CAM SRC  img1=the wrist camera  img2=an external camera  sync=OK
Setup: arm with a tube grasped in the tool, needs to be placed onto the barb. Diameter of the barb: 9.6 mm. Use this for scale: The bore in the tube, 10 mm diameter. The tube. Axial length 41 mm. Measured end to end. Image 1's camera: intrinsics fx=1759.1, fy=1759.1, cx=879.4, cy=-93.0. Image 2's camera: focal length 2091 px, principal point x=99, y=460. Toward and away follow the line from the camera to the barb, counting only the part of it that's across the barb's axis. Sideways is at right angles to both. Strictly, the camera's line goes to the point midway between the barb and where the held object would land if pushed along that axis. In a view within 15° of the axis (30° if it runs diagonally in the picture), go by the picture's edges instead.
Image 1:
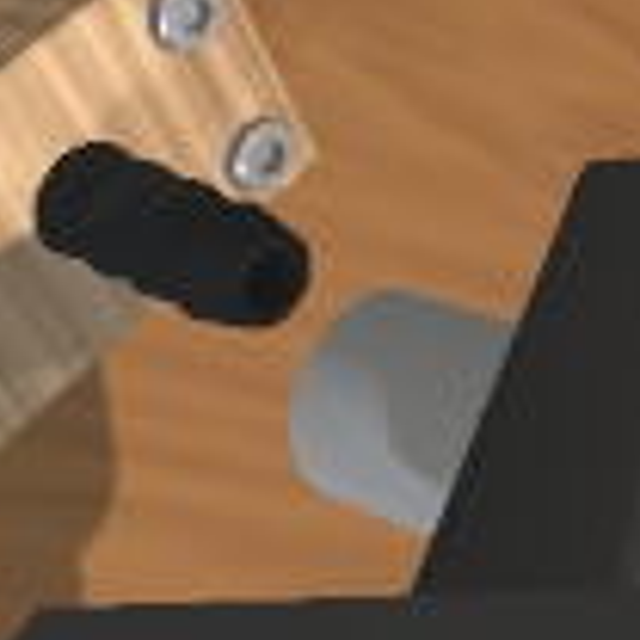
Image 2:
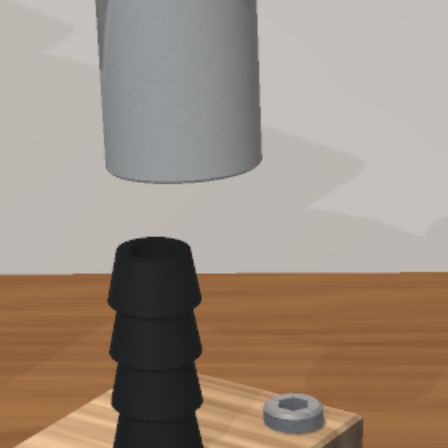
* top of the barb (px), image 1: x=271, y=281
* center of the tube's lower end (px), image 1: x=371, y=391
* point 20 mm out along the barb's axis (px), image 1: x=464, y=367
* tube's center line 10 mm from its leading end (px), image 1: x=471, y=426
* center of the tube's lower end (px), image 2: x=183, y=165
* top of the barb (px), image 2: x=153, y=249
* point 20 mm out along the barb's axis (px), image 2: x=148, y=53
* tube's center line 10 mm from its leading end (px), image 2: x=178, y=61
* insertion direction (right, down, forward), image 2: [0.03, 0.90, 0.44]
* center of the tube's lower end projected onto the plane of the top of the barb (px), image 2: x=185, y=265
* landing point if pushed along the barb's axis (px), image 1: x=277, y=346

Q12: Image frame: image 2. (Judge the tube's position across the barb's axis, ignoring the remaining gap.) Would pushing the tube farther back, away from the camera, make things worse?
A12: No

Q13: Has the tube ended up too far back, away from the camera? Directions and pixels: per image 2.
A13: No

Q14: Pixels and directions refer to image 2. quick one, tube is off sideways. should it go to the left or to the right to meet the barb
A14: to the left

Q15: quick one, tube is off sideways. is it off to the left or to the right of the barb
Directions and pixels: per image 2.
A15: to the right

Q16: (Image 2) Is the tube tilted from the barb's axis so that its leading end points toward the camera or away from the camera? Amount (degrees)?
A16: toward, 5°

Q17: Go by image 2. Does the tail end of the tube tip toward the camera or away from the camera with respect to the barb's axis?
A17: away

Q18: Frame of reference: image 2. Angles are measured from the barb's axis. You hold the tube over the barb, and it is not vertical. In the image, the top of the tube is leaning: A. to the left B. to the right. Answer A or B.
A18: A

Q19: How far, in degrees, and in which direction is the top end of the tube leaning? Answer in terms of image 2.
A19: 2° to the left

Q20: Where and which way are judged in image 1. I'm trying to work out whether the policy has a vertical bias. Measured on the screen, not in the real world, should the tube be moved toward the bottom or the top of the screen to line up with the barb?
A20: Top

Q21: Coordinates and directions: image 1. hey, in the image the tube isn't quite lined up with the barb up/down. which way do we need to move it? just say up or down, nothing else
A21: up
